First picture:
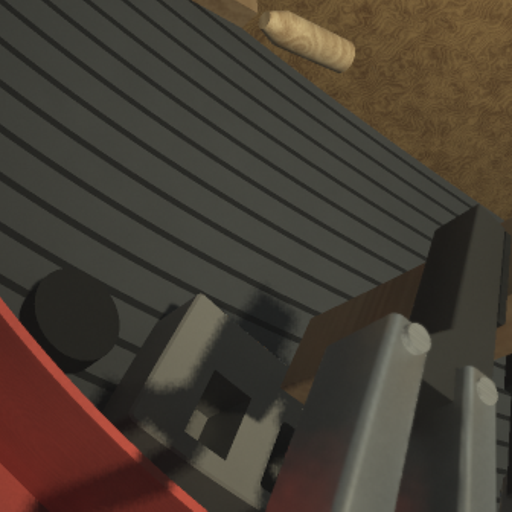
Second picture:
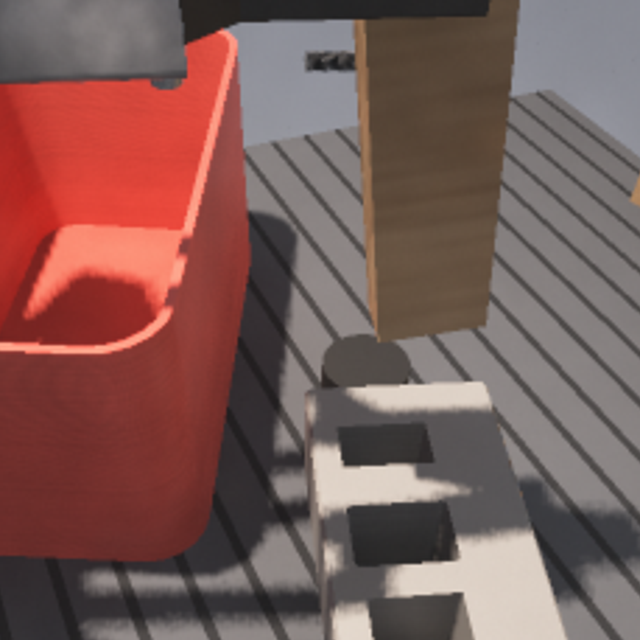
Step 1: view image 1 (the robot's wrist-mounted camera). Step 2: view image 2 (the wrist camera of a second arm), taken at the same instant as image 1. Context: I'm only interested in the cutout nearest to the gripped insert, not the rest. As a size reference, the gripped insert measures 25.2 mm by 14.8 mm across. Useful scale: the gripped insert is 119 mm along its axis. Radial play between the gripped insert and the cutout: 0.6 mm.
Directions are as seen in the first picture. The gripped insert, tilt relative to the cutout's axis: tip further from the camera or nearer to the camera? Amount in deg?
further, 6°
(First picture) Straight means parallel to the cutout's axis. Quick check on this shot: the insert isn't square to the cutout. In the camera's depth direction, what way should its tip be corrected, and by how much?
Toward the camera, 6°
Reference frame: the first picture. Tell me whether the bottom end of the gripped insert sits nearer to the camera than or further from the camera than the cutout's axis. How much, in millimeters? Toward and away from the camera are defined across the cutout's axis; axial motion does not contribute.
further, 5.5 mm
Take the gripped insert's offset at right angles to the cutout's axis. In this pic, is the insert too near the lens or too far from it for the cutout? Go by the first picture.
Too far
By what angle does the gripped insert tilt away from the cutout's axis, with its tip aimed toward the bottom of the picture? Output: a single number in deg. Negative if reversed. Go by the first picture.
-3
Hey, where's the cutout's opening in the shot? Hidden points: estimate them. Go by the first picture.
(219, 414)
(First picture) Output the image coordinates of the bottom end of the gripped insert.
(315, 366)
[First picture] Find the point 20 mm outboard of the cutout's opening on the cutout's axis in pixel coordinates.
(254, 398)
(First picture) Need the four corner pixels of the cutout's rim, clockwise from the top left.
(214, 369), (251, 398), (225, 460), (184, 431)
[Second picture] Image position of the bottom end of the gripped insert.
(425, 315)
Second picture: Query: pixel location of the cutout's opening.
(385, 444)
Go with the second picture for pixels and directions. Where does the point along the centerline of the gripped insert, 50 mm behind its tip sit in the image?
(431, 75)
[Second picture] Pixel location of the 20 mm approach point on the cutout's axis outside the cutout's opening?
(392, 390)
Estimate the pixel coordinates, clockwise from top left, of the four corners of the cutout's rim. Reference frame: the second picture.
(336, 426), (425, 422), (435, 462), (342, 467)
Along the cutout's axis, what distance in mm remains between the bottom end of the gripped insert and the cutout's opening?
45.0 mm
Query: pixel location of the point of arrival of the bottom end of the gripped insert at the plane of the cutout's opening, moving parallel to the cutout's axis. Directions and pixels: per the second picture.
(403, 449)
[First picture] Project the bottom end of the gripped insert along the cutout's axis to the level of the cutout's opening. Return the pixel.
(230, 406)
